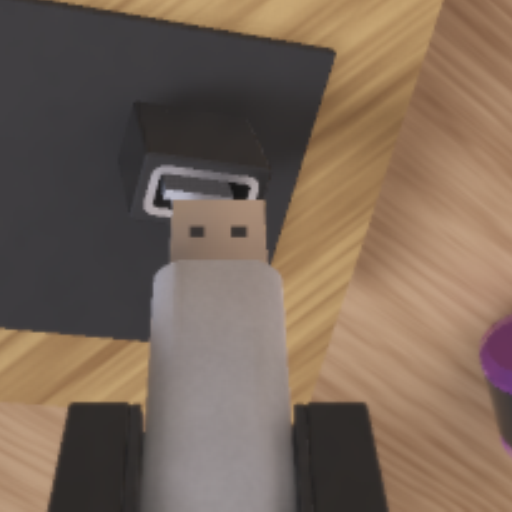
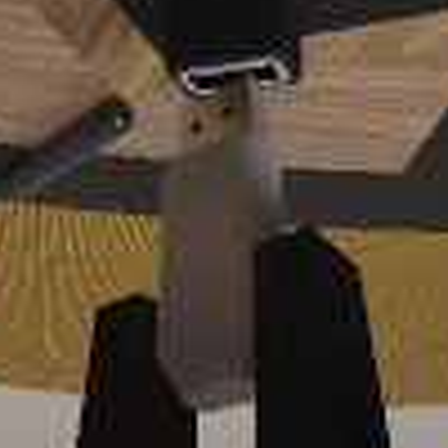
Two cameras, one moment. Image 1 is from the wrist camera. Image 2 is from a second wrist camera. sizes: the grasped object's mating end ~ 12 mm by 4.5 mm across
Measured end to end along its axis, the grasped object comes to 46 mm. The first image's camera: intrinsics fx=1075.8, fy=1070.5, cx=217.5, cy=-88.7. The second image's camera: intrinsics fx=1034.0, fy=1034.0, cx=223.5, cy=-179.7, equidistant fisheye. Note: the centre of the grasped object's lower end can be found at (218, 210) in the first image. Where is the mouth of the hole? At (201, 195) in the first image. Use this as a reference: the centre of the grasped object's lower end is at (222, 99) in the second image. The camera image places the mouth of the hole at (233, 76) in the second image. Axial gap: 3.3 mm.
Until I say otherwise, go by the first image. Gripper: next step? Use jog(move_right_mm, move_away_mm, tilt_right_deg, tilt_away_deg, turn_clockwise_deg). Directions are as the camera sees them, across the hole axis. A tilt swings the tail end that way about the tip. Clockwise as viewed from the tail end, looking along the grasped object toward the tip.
jog(-1.4, -0.8, 14, -10, 16)
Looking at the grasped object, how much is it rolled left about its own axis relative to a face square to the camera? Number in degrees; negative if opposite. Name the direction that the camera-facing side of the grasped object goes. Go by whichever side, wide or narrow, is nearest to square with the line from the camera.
0
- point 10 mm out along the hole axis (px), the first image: (216, 238)
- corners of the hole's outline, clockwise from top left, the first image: (160, 172), (251, 184), (241, 218), (151, 206)
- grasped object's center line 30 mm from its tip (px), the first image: (218, 420)
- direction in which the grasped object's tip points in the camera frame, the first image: [0.00, -0.51, 0.86]
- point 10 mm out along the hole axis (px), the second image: (232, 141)
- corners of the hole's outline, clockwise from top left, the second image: (184, 74), (271, 61), (282, 78), (198, 90)
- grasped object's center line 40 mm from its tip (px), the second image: (222, 346)
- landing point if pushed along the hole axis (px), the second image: (222, 78)
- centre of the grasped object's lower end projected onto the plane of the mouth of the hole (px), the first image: (213, 197)
